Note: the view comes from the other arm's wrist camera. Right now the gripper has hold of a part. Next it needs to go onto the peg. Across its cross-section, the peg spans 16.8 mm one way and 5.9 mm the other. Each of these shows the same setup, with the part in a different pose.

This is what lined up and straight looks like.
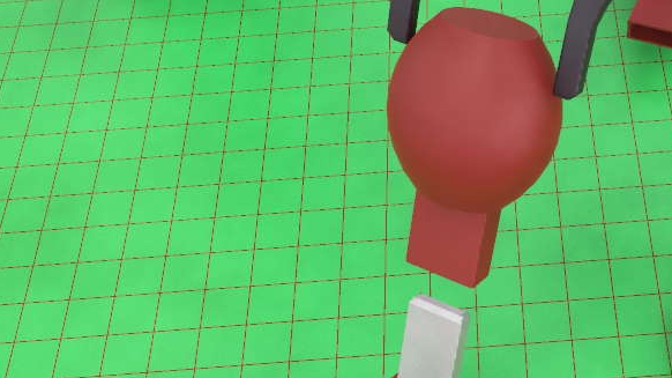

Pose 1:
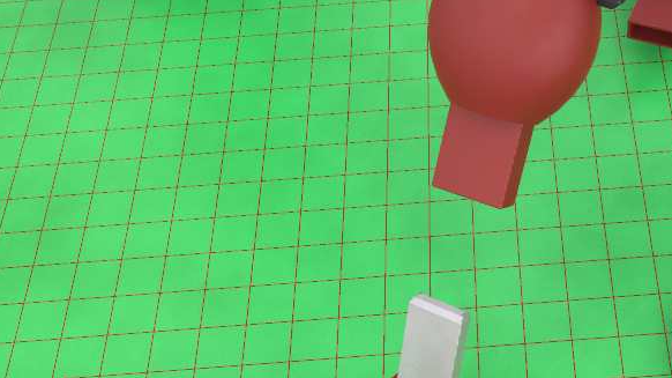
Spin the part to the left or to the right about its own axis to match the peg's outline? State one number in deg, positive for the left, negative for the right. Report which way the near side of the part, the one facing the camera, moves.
+1

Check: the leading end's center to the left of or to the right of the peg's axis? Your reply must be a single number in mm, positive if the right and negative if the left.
+3.4

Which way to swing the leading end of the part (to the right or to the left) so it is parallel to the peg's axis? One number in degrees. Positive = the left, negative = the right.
-4

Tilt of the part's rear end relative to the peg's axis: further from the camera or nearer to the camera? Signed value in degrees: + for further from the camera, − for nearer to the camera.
+13

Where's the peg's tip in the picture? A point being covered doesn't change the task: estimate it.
[440, 304]

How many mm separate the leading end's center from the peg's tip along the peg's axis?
30.9 mm

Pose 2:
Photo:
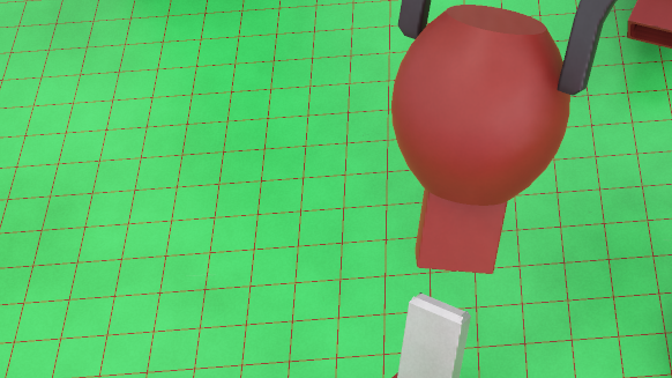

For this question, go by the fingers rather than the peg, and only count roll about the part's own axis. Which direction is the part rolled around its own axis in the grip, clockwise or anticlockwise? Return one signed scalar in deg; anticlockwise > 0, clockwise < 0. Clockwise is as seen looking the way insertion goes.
+32

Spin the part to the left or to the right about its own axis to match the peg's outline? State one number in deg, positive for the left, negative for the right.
+34

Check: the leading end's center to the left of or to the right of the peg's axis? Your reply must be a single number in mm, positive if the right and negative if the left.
+1.5

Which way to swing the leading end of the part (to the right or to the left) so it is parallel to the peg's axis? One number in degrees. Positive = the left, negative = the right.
0

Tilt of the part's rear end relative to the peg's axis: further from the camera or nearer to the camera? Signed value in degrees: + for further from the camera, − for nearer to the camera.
0

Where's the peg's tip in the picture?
[440, 304]

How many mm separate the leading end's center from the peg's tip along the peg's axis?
11.7 mm

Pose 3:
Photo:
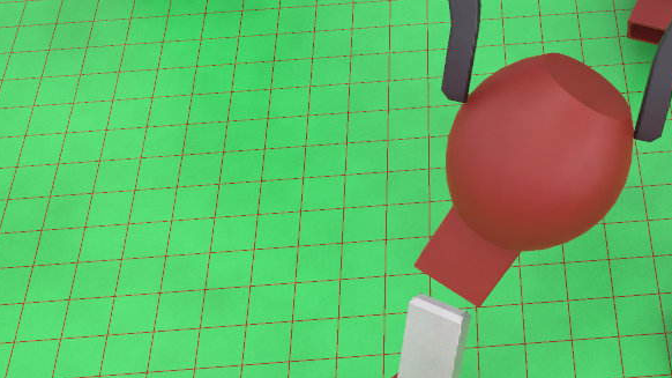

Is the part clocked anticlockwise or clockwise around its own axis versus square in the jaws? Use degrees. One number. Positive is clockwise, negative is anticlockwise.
+8

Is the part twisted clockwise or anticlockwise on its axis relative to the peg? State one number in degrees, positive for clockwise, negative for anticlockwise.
-14

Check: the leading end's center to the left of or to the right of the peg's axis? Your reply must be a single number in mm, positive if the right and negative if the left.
+1.5

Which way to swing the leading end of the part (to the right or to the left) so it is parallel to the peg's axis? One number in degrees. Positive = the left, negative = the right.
-20

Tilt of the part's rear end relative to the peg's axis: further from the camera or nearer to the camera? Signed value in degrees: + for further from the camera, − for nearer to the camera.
-8

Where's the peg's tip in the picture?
[440, 304]

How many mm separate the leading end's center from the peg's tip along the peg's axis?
9.2 mm

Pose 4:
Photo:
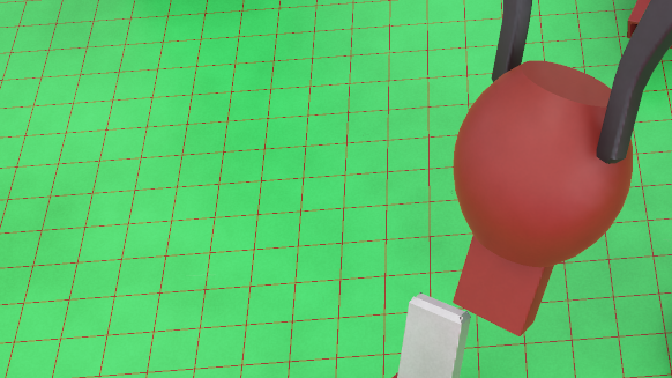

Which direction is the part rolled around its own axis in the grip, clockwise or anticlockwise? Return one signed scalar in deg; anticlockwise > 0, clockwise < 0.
+32

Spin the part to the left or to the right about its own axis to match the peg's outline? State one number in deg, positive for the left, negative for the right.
+1

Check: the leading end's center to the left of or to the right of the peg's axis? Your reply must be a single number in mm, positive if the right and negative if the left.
+14.4

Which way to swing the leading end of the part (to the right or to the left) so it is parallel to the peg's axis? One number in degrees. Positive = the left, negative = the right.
-6

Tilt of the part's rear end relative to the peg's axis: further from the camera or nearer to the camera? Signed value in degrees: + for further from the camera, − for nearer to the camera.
-2

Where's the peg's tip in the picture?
[440, 304]

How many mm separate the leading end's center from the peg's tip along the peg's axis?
4.3 mm

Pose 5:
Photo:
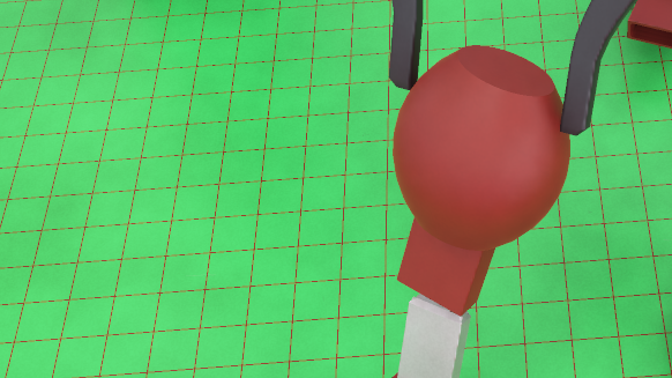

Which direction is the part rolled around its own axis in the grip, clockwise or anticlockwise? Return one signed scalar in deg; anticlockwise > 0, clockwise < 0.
-1

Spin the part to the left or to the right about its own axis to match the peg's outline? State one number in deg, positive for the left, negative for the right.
0

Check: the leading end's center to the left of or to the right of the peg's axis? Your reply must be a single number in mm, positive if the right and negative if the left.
-1.6

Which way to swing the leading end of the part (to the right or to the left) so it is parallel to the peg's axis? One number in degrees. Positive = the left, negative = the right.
-6

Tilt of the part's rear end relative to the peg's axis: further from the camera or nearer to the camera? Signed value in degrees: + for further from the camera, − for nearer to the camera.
-6

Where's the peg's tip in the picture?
[440, 304]

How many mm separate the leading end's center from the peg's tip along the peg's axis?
4.5 mm

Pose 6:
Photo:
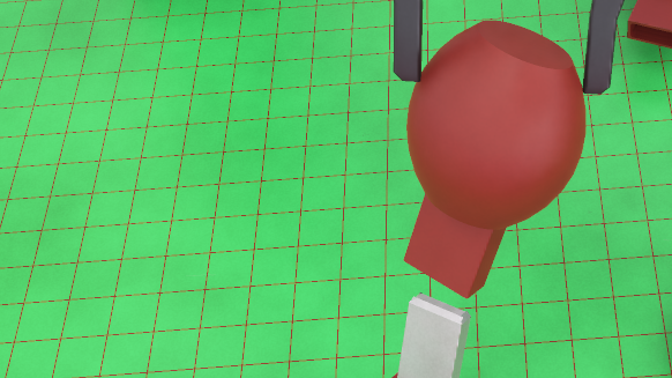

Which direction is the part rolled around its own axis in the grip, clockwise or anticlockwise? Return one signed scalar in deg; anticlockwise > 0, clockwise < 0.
-27

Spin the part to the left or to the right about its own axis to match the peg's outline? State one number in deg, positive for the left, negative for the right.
-2

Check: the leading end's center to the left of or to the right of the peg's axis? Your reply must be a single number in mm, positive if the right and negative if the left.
-0.7

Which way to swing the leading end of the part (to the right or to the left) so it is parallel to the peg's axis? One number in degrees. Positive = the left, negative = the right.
-8

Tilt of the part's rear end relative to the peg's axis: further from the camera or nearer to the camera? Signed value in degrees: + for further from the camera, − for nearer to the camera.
-4

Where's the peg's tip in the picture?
[440, 304]

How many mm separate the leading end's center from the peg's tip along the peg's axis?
10.8 mm

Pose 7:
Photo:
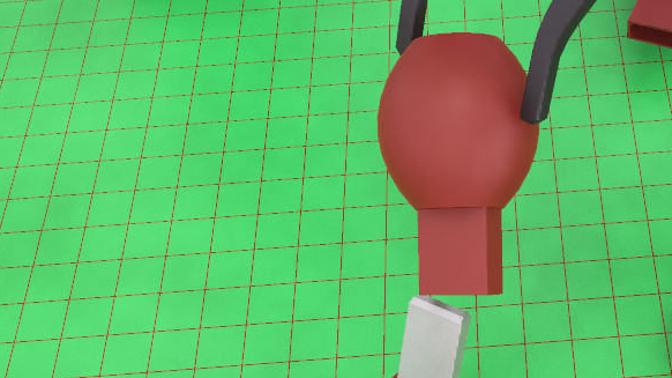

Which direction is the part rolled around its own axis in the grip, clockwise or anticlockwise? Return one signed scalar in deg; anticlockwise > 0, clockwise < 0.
+11

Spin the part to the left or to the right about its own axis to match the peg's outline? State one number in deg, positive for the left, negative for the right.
-2

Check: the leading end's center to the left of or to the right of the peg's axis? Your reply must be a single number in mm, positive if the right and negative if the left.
+4.9

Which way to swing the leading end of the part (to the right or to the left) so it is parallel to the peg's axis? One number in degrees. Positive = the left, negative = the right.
+11

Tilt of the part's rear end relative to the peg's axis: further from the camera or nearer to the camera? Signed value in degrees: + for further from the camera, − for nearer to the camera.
+29

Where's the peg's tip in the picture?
[440, 304]

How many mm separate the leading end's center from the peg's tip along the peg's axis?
6.4 mm
